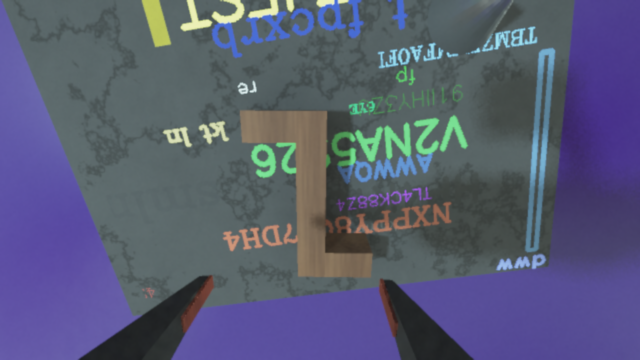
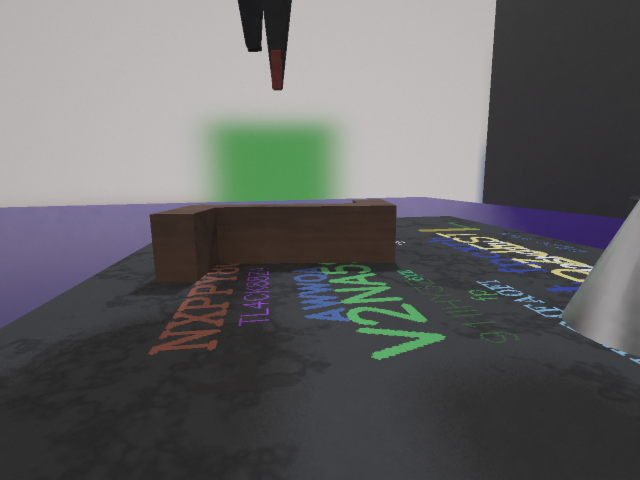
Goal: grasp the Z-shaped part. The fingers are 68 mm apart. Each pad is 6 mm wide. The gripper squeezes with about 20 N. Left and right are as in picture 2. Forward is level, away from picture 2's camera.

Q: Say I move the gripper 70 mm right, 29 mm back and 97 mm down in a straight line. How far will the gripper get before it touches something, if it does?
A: About 88 mm
